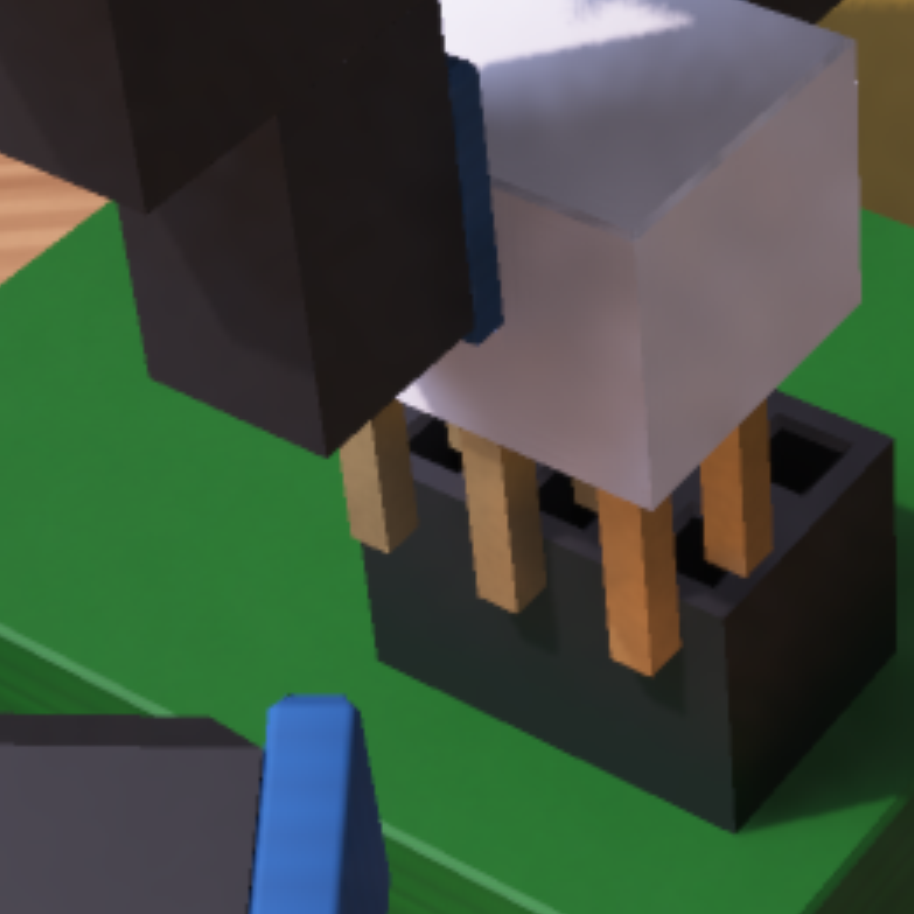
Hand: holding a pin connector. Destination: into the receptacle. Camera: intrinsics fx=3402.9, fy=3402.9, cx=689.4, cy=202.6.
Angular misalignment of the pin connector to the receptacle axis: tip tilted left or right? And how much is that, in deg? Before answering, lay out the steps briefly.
Tip at (560, 543)
30 mm back along its center line: (515, 46)
If it were straight, that would be at (515, 46)
The difference has a component of 0.0 px right
At about 22.57 px/mm, that's 0.0 / 22.57 = 0.0 mm
Its rear end leans asin(0.0 / 30) = 0° that way
Answer: 0°

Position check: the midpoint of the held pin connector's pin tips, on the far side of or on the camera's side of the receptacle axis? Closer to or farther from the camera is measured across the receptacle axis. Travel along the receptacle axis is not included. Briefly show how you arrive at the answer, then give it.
Tip at (560, 543), receptacle at (620, 443)
Gap along the axis ≈ 1.4 mm
Pushed straight in, it lands at (562, 564)
Its miss has a component of 115.1 px towards the camera
Scale that way ≈ 13.22 px/mm
Offset = 115.1 / 13.22 = 8.7 mm
Answer: Camera's side

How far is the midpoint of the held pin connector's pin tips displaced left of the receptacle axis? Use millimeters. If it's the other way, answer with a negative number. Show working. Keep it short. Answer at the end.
Tip at (560, 543), receptacle at (620, 443)
Gap along the axis ≈ 1.4 mm
Pushed straight in, it lands at (562, 564)
Its miss has a component of 67.0 px left
Scale that way ≈ 19.63 px/mm
Offset = 67.0 / 19.63 = 3.4 mm
Answer: 3.4

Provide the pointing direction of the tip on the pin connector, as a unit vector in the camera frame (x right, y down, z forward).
[0.04, 0.79, 0.61]

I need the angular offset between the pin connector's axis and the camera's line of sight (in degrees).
47

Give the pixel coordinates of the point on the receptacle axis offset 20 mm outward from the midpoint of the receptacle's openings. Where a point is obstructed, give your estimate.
(596, 133)

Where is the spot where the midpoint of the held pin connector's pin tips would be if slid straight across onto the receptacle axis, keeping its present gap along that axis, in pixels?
(618, 422)
